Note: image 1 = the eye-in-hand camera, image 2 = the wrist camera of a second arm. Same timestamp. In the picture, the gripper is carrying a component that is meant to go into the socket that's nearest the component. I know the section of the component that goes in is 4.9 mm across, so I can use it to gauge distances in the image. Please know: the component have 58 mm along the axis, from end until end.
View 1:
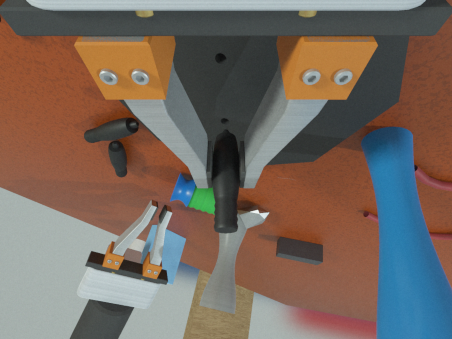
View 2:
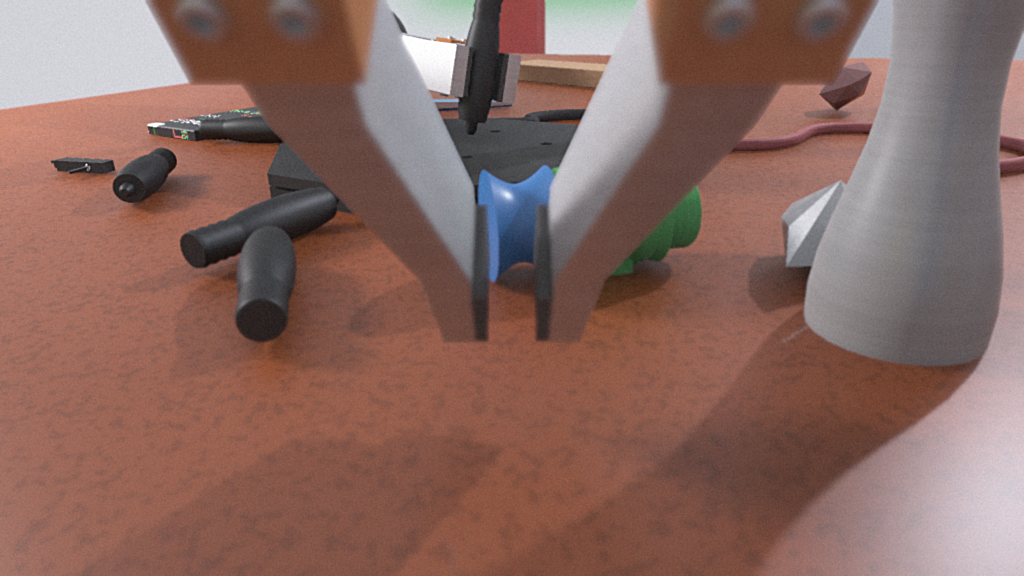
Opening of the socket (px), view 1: (224, 121)
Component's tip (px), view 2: (470, 134)
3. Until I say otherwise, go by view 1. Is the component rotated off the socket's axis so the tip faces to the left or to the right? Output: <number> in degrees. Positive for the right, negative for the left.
-11.6
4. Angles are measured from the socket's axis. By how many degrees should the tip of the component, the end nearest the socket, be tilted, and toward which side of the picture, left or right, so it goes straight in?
11.6° to the right
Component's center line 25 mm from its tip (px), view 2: (478, 72)
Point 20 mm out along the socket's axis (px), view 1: (217, 147)
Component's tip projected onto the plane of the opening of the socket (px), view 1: (228, 119)
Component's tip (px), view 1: (226, 130)
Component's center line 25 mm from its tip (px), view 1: (226, 167)
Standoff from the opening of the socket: 8.7 mm
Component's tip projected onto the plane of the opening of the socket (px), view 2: (471, 155)
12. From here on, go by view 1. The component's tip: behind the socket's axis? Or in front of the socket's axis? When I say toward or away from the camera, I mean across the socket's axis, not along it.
In front
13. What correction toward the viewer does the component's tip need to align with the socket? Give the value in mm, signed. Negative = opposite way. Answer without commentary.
-2.3
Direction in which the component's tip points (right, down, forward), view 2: [-0.16, 0.94, 0.30]
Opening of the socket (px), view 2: (468, 157)
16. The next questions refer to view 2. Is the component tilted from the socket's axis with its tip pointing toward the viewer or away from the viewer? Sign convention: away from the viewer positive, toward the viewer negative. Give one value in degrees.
-4.6
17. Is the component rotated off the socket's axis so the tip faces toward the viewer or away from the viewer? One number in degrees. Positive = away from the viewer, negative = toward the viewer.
-4.6
